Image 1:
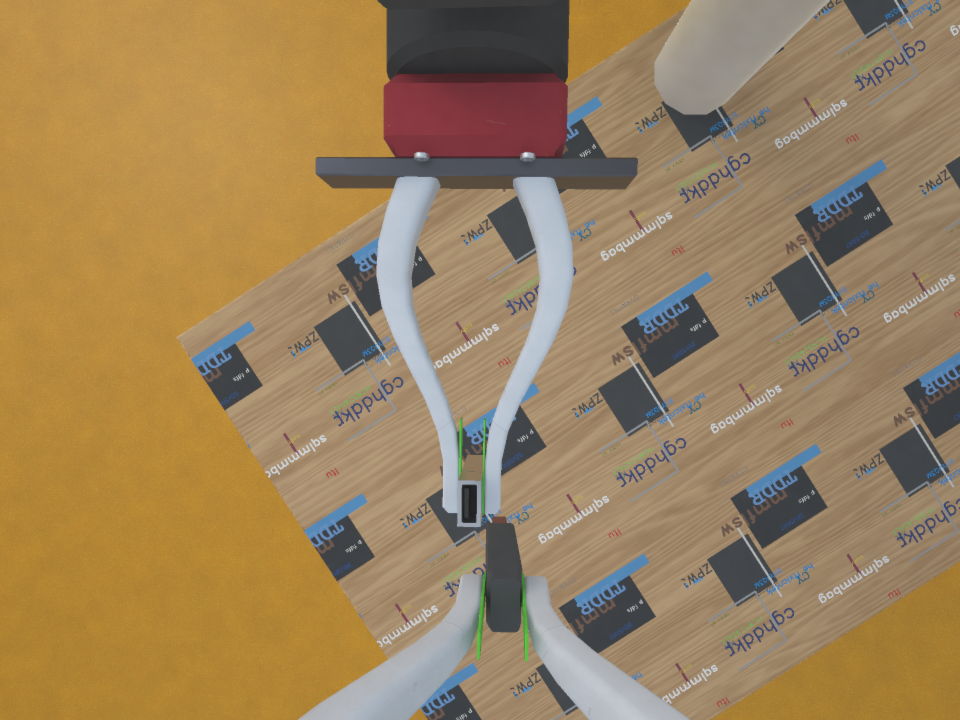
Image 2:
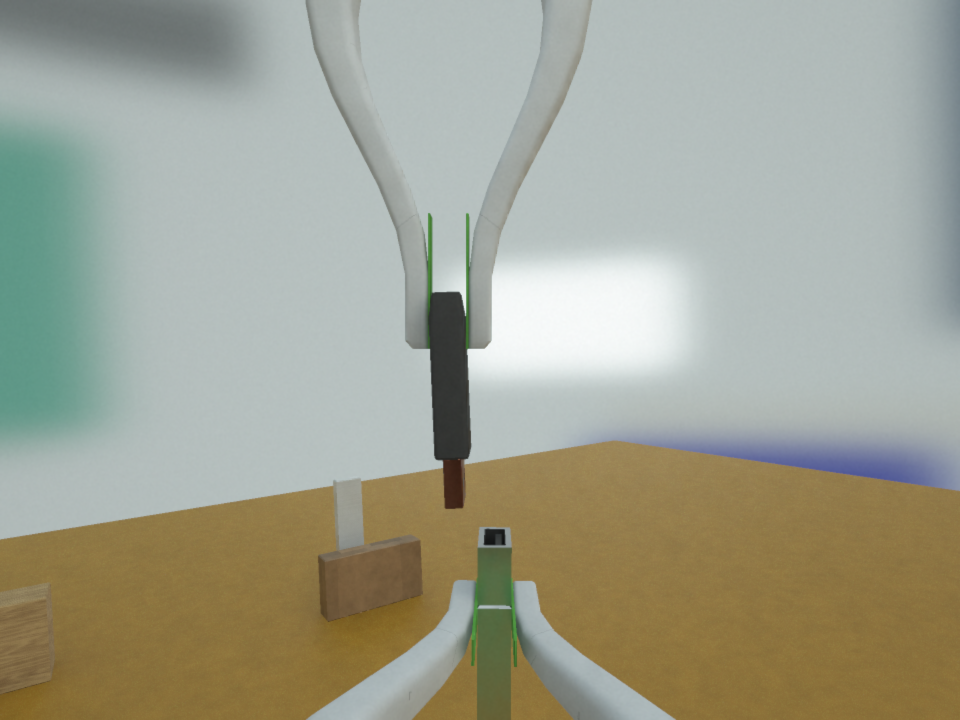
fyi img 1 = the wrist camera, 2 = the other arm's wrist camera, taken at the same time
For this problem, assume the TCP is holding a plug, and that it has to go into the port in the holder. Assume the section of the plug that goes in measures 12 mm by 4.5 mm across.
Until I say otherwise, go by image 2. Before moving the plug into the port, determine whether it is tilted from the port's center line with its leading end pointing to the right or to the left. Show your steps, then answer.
Leading end at [455, 502]
50 mm back along its center line: [447, 300]
If it were straight, that would be at [456, 300]
The difference has a component of 8.8 px to the left
At about 4.06 px/mm, that's 8.8 / 4.06 = 2.2 mm
Its rear end leans asin(2.2 / 50) = 3° that way, so its leading end points to the right
Answer: right
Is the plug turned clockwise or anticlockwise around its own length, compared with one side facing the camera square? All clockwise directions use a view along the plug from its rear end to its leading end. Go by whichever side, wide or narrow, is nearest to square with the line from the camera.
clockwise
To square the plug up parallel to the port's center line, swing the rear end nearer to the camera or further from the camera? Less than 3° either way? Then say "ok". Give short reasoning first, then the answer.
If it were straight, the plug would be seen about 76° from end-on
It's seen about 75° from end-on
Its rear end leans 76 - 75 = 1° nearer to the camera, so its leading end points further from the camera
Answer: ok
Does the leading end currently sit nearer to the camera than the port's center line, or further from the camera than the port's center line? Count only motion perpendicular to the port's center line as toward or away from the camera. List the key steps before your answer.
Image 2: leading end at [455, 502], port at [494, 536]
Image 1: leading end at [498, 535], port at [469, 503]
Let g be the gap along the axis, d the offset away from image 2's camera, and s the offset to the right in image 2
s ≈ -9.5 mm
In image 2 it looks 8.1 mm out along the axis: 0.95 g + 0.3 d + 0.01 s = 8.1
In image 1 it looks 7.1 mm out along the axis: 0.27 g + 0.93 d + 0.25 s = 7.1
Solving: g = 6.0 mm, d = 8.5 mm
Answer: further
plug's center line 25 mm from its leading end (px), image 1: [501, 563]
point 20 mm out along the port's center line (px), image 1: [464, 522]
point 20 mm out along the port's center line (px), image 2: [495, 451]
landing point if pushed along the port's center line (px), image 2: [455, 526]
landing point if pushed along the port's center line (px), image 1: [498, 529]
